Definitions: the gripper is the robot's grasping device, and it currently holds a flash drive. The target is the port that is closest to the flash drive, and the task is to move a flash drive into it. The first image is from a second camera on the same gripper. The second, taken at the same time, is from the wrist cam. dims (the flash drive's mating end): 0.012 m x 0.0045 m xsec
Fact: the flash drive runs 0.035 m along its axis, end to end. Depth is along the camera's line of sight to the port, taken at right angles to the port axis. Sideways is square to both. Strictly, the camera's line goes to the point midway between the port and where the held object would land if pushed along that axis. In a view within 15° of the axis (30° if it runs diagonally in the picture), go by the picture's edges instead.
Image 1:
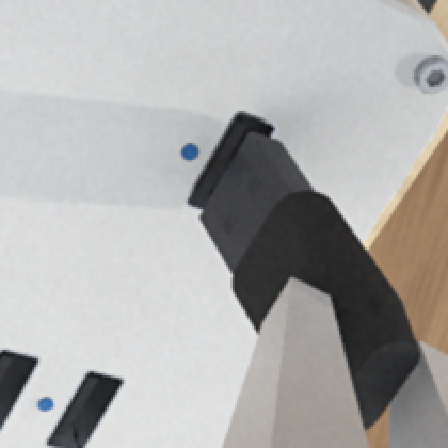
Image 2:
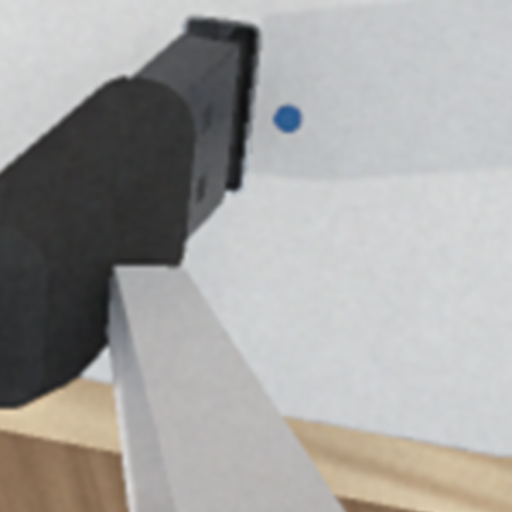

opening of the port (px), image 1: (230, 165)
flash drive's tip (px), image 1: (238, 179)
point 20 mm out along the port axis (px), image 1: (282, 270)
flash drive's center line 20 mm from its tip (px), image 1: (310, 292)
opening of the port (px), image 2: (214, 106)
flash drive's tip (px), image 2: (202, 119)
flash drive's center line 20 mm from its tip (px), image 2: (93, 224)
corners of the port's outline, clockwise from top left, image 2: (186, 18), (257, 27), (241, 193), (172, 182)
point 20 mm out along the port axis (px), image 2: (143, 216)
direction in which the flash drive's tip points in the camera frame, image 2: [0.45, -0.41, 0.79]
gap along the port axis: 3 mm
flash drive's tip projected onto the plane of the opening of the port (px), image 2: (210, 105)
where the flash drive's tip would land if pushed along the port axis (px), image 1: (232, 166)
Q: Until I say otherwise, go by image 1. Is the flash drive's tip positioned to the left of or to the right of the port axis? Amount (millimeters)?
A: 0 mm
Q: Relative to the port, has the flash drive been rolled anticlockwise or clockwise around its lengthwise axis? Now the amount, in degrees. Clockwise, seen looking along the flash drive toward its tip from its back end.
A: 0 degrees
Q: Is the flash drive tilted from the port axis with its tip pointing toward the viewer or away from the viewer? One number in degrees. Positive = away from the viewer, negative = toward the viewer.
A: -6
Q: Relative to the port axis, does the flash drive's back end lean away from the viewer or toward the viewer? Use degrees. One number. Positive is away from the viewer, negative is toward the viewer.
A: +6
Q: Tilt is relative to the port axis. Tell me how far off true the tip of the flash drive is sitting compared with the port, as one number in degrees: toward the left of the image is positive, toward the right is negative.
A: 4°
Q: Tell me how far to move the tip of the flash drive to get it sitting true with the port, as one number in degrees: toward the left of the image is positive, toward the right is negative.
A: -4°
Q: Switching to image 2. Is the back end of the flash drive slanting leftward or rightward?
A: It slants leftward.
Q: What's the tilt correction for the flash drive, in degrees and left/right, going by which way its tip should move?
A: 7° left
